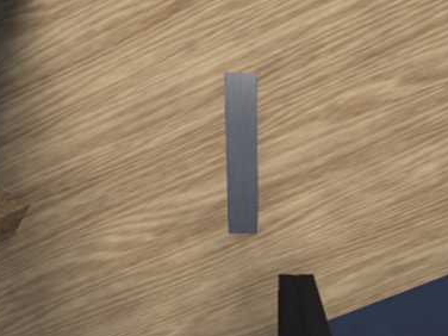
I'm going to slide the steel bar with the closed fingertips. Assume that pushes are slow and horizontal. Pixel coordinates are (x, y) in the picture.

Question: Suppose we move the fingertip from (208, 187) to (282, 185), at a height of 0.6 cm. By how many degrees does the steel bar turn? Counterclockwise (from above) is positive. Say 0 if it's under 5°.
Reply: 40
